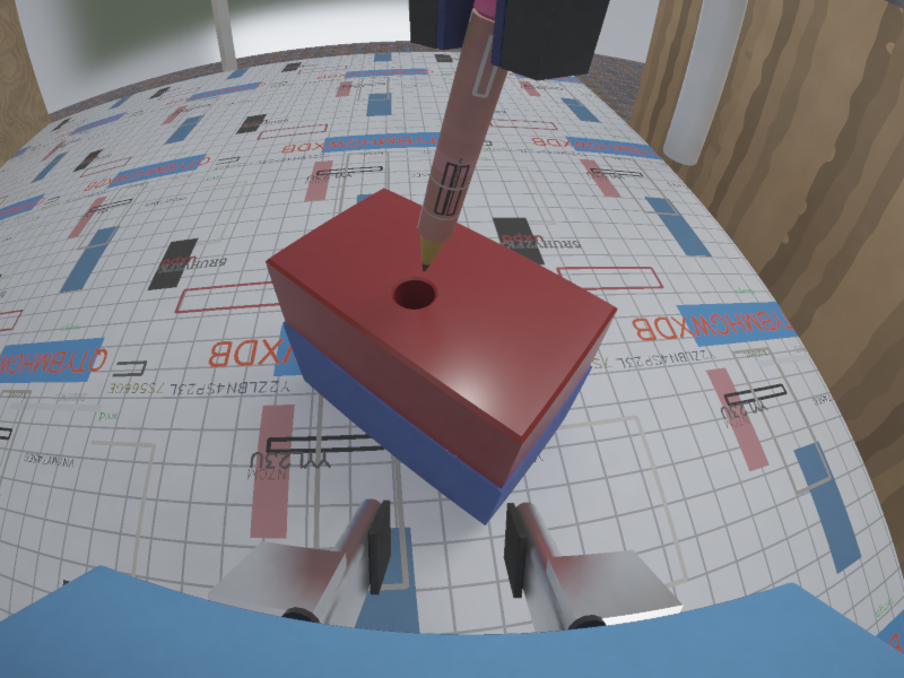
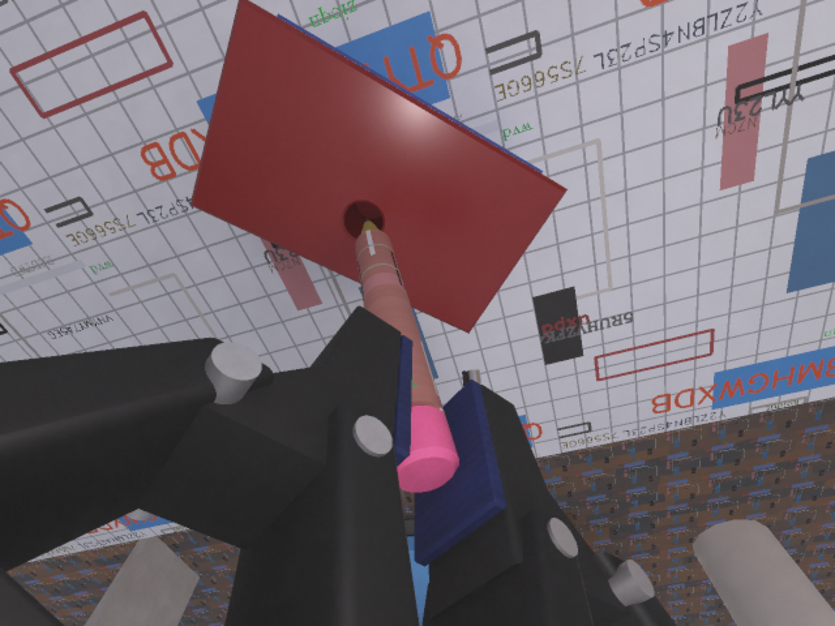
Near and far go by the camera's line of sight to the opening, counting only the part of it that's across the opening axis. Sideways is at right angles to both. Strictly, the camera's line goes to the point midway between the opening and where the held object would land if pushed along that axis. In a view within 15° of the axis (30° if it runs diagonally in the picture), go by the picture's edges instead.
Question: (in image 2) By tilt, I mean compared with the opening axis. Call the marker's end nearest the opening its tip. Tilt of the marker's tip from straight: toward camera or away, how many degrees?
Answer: Toward, 2°
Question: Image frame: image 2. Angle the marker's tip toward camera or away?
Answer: away
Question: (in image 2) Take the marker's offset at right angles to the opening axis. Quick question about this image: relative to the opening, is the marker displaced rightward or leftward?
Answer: It's displaced rightward.
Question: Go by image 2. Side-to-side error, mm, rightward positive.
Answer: 1 mm
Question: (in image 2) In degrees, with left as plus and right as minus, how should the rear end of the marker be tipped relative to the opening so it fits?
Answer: +13°
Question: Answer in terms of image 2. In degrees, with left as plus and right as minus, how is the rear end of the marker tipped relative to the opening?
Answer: -13°
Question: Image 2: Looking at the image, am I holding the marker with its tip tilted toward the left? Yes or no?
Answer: Yes
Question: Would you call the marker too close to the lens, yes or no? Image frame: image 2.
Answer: Yes
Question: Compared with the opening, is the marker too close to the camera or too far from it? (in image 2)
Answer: Too close
